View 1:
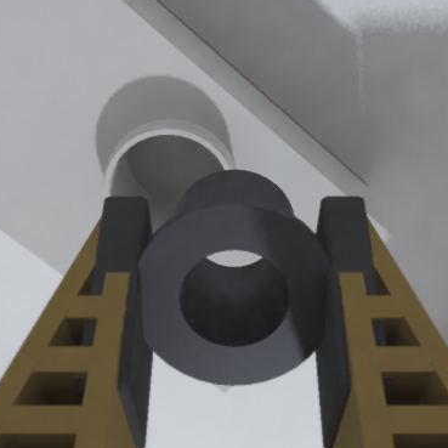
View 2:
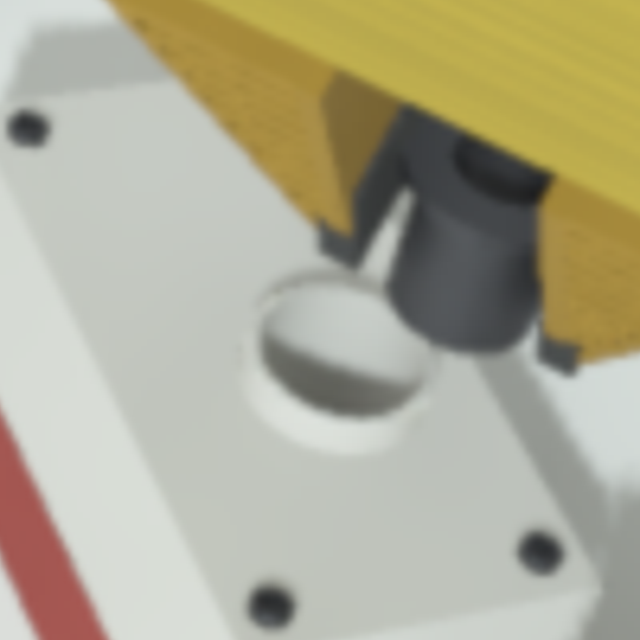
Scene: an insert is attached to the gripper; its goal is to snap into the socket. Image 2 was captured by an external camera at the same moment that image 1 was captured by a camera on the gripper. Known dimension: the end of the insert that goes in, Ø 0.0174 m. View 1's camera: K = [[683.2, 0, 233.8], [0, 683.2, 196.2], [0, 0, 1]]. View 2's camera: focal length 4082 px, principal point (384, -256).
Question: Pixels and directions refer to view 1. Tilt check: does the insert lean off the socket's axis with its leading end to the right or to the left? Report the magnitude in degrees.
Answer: 0.0°
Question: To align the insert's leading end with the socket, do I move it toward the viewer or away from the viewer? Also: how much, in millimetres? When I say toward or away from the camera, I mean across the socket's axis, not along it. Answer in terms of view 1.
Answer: 1.9 mm away
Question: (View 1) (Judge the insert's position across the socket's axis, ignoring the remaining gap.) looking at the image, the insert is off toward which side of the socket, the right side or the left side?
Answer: the right side
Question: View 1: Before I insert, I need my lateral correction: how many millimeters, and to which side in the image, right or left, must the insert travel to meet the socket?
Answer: 10.4 mm, left
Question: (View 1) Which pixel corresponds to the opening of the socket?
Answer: (169, 192)
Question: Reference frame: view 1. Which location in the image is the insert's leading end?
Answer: (234, 227)
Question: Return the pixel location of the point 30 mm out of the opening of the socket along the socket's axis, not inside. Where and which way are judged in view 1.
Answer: (148, 279)
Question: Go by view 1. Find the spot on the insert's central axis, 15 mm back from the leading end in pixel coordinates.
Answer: (234, 276)
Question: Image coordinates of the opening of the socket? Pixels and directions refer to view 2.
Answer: (342, 352)
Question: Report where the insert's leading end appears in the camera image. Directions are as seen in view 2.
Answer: (460, 298)
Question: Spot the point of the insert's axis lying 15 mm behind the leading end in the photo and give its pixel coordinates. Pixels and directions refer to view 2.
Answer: (495, 201)
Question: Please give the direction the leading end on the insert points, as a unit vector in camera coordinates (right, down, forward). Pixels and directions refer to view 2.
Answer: [-0.24, 0.77, 0.59]
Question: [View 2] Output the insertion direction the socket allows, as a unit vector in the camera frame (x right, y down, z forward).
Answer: [-0.24, 0.77, 0.59]
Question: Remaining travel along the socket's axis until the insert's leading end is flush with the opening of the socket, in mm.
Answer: 15.2 mm
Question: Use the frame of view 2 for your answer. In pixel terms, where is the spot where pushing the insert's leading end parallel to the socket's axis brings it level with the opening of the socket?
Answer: (427, 391)
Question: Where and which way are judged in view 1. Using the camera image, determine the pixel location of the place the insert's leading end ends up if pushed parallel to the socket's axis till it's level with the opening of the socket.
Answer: (234, 189)
